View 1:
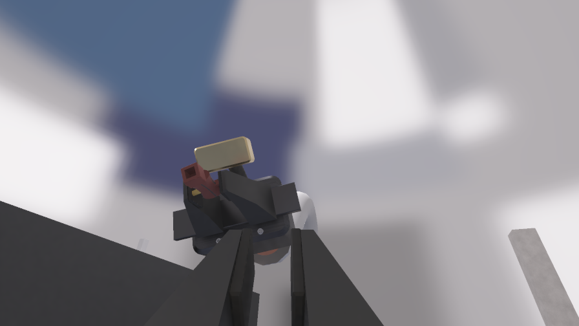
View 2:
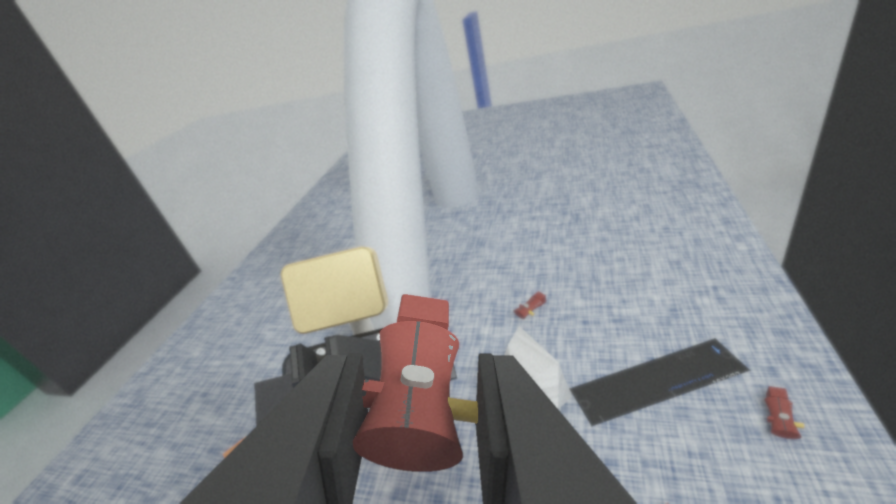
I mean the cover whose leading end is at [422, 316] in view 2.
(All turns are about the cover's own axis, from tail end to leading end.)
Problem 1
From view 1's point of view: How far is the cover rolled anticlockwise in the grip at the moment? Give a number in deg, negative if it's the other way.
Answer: 10
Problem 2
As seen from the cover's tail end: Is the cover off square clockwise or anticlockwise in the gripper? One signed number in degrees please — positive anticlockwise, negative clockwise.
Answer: -10
